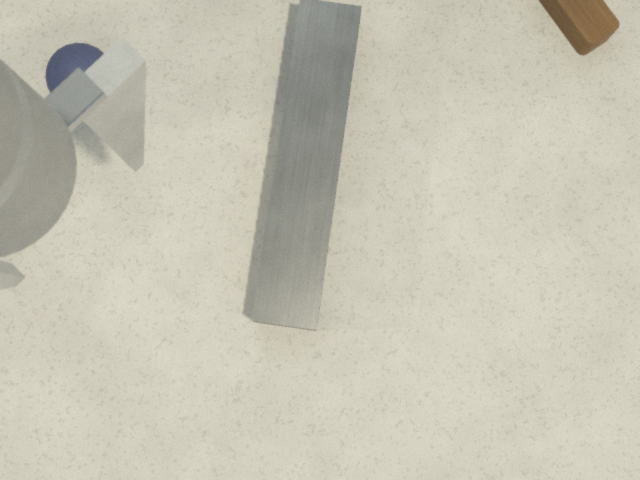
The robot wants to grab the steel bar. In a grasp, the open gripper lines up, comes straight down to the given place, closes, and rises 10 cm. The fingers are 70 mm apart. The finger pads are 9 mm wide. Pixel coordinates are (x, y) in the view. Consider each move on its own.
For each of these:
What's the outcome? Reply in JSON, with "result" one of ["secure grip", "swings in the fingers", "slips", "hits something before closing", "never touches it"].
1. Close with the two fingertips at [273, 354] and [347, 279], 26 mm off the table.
{"result": "slips"}
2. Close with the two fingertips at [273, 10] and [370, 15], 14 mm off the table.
{"result": "swings in the fingers"}
